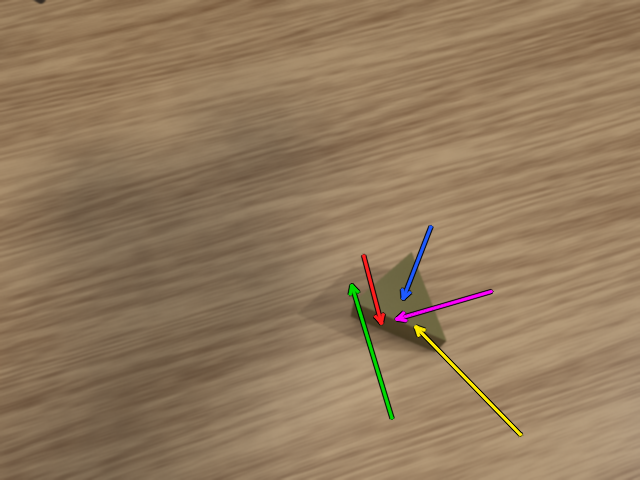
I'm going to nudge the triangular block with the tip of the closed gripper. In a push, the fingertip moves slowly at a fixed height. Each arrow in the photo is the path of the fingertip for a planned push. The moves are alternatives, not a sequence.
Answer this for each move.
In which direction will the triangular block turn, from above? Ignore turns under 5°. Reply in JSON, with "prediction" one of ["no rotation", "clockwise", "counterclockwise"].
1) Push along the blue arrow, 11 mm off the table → {"prediction": "counterclockwise"}
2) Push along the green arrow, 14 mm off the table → {"prediction": "clockwise"}
